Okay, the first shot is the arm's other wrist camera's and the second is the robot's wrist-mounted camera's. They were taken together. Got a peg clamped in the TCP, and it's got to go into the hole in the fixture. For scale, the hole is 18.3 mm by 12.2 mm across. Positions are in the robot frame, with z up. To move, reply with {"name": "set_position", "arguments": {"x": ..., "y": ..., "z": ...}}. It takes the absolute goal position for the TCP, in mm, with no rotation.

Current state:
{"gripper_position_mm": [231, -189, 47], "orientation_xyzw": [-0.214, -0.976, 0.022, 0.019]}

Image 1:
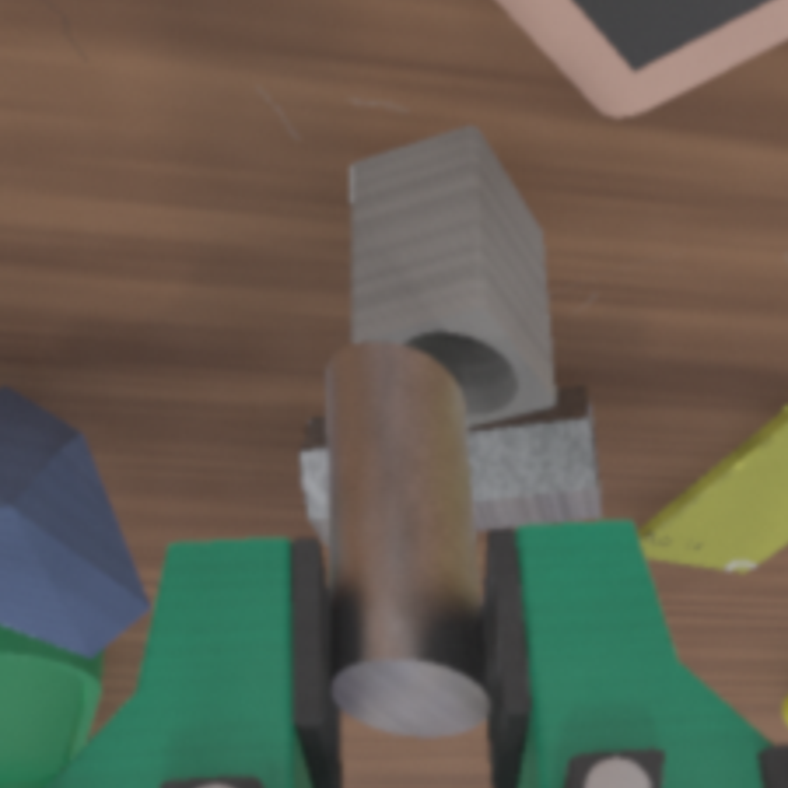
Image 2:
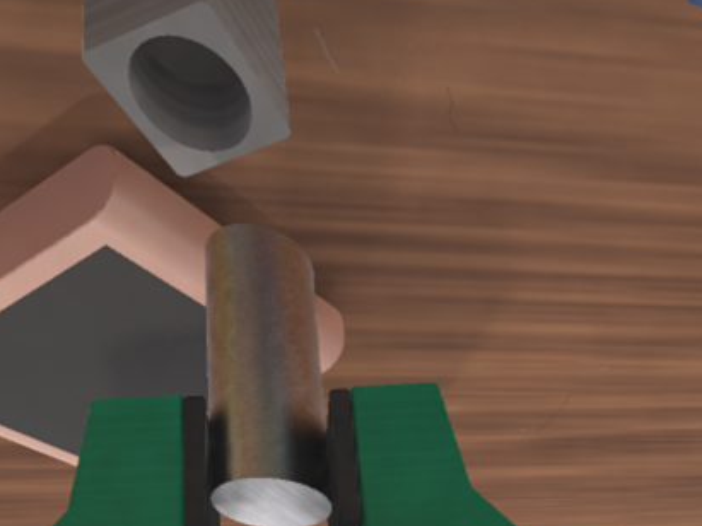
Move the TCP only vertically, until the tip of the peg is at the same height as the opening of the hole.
{"name": "set_position", "arguments": {"x": 231, "y": -189, "z": 35}}
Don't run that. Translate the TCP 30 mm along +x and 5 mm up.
{"name": "set_position", "arguments": {"x": 261, "y": -189, "z": 52}}
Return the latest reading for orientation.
[-0.214, -0.976, 0.022, 0.019]
